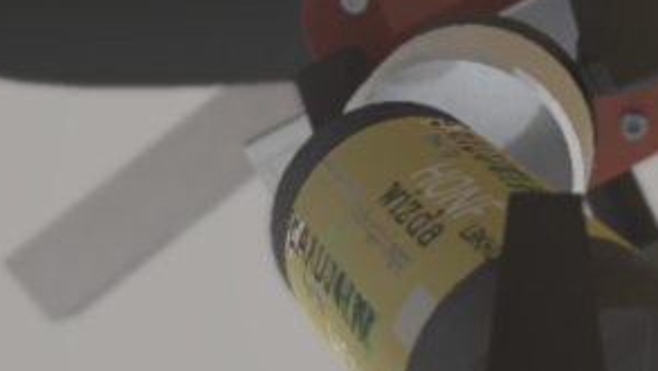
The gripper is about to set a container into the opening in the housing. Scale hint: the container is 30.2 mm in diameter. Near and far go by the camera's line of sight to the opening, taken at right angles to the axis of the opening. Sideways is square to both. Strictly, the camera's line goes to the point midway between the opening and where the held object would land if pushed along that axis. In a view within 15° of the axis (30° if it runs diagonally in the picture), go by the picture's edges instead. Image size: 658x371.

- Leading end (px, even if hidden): (384,213)
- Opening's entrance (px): (456,176)
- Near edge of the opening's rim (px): (515,78)
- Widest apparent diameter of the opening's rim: 237 px
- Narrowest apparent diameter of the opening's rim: 220 px
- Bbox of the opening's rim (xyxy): [341, 60, 573, 285]
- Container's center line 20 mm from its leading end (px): (437,268)
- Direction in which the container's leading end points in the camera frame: [-0.40, -0.32, 0.86]
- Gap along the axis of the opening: 1.27 cm
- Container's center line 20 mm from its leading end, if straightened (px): (347,271)
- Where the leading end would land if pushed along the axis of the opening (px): (404,182)
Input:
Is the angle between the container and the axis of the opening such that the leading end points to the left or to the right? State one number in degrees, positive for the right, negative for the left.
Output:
-25
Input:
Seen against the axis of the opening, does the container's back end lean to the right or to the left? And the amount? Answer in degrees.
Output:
Right, 25°
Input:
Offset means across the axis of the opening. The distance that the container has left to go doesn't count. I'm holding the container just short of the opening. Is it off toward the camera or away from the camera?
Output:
It's off away from the camera.
